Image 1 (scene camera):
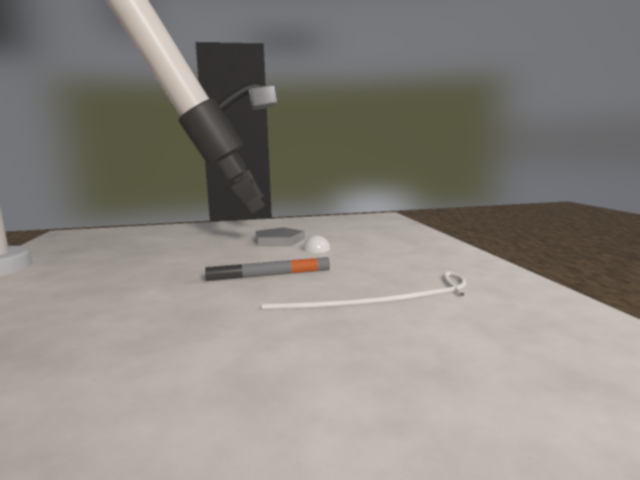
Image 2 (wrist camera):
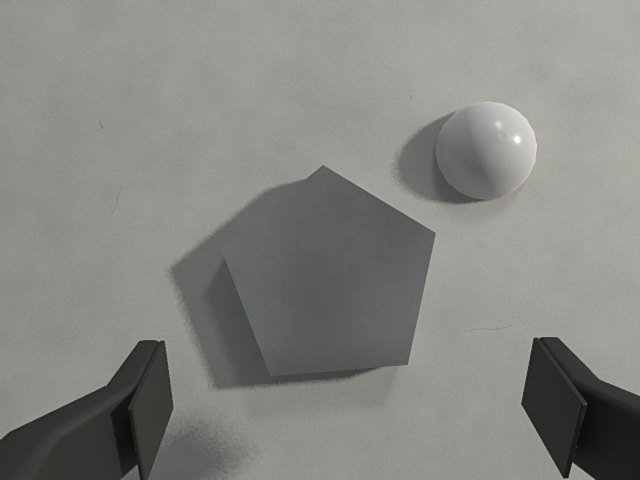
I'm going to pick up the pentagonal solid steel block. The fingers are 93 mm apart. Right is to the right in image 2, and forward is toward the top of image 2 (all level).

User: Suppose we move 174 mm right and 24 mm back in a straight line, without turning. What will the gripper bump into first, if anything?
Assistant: Nothing
